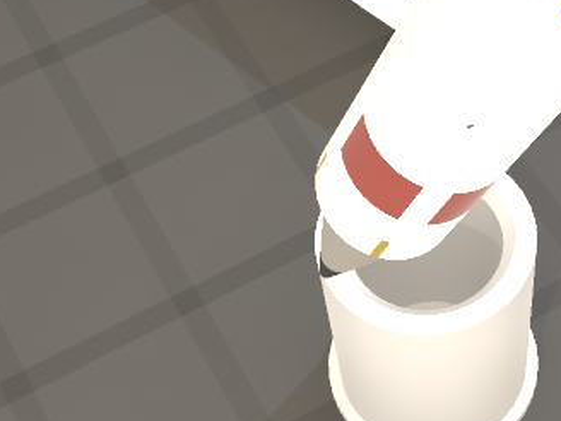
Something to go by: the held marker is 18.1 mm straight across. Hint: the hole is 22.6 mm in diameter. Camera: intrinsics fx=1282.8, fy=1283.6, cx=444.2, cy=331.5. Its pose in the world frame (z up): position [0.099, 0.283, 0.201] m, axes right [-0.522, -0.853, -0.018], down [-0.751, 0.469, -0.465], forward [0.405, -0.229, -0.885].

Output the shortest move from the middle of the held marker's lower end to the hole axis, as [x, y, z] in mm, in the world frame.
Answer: [-2.2, -15.3, 0.0]
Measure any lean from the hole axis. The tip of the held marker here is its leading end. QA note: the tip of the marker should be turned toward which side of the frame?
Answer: Right
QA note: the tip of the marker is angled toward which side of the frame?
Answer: Left
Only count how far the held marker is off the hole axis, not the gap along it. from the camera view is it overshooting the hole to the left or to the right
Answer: to the left
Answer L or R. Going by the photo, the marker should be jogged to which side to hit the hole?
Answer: R
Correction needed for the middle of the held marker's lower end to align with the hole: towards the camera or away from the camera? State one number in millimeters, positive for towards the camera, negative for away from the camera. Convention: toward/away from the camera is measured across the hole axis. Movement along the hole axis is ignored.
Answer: -4
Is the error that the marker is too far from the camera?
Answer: No
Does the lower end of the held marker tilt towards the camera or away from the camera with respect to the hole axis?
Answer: Away
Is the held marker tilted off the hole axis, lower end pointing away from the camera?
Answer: Yes
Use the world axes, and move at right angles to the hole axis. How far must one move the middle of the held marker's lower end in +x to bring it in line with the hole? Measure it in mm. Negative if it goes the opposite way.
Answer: -2
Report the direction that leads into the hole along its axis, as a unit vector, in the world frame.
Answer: [0.00, 0.00, -1.00]
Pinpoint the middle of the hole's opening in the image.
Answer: (425, 236)
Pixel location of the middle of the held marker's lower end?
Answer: (325, 272)
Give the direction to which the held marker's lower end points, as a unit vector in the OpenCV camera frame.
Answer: [-0.34, 0.30, 0.89]
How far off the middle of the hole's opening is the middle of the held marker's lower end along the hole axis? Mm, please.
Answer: 0 mm
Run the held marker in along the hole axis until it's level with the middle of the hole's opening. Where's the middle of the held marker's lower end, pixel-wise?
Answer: (326, 274)
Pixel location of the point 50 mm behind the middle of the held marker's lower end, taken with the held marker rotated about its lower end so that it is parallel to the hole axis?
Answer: (279, 38)
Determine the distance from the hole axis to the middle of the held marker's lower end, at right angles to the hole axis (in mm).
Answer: 15 mm
